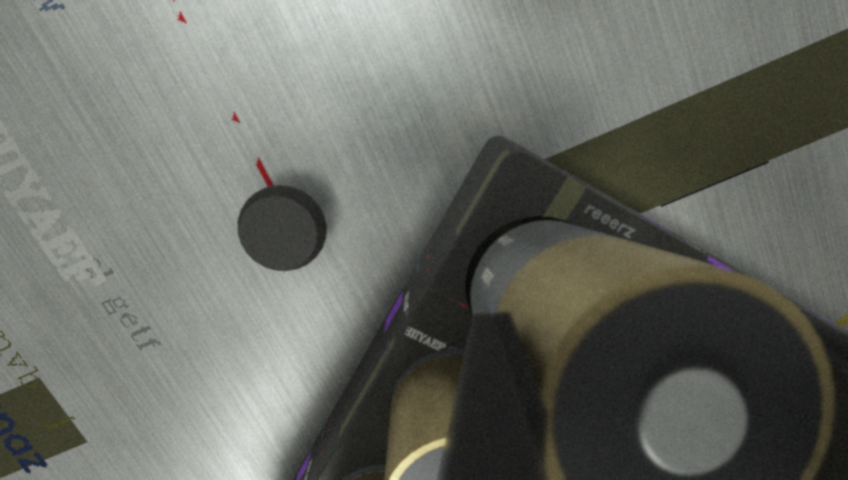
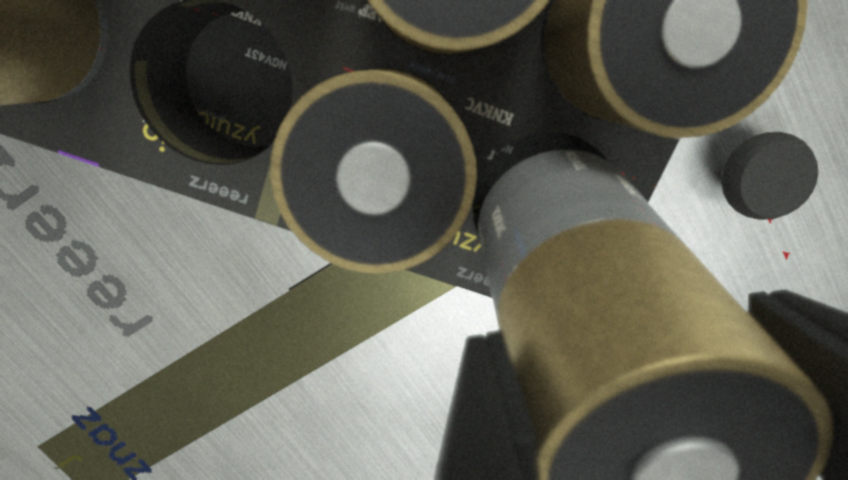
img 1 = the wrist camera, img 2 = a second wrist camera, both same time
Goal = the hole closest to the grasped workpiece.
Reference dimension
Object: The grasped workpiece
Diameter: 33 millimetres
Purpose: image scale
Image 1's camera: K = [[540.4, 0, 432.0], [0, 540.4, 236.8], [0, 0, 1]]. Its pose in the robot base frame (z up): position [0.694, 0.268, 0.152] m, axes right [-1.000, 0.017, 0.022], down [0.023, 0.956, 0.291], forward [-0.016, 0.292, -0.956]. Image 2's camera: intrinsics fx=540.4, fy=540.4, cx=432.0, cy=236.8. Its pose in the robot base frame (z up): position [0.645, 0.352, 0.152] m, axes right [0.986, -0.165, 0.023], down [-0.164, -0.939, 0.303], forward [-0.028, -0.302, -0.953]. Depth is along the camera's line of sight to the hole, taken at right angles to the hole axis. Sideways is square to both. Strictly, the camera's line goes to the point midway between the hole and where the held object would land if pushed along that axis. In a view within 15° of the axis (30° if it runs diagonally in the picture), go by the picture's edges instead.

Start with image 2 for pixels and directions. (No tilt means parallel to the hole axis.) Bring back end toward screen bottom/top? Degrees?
Toward screen top, 11°
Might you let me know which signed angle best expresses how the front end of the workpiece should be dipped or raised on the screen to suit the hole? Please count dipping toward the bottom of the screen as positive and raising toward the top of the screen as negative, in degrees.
+11°
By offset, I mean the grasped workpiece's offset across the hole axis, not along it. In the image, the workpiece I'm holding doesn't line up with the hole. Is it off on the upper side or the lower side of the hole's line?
lower
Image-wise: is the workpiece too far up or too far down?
Too far down
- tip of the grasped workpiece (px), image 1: (545, 295)
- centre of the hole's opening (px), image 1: (535, 284)
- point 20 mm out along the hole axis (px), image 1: (555, 321)
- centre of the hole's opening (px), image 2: (546, 206)
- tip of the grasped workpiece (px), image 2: (556, 224)
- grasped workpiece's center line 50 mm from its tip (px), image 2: (644, 399)
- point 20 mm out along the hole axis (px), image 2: (569, 232)
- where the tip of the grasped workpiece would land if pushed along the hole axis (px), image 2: (545, 212)
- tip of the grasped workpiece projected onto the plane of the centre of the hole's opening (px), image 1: (536, 279)
